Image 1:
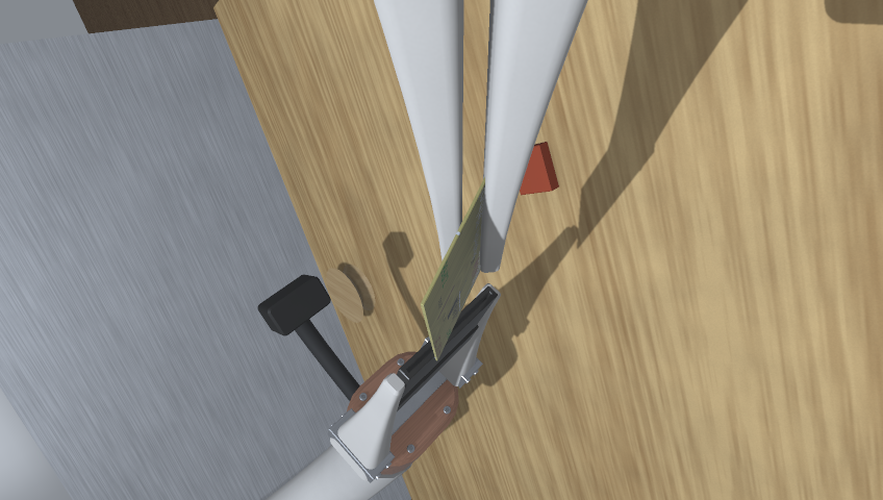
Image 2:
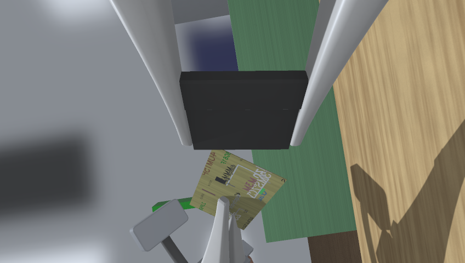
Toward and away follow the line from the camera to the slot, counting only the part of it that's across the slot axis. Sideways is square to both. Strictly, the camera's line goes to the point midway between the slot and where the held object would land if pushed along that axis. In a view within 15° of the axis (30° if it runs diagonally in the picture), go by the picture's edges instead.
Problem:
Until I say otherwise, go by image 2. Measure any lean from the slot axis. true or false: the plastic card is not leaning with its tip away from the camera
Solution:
false
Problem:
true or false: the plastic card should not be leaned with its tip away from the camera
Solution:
true
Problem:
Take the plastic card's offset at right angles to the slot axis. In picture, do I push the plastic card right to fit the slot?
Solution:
No
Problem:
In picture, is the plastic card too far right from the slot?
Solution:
Yes
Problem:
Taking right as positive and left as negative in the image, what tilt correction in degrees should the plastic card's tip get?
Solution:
-18°
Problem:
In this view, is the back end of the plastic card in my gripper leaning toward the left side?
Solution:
Yes
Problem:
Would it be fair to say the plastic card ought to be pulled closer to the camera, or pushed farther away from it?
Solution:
pushed
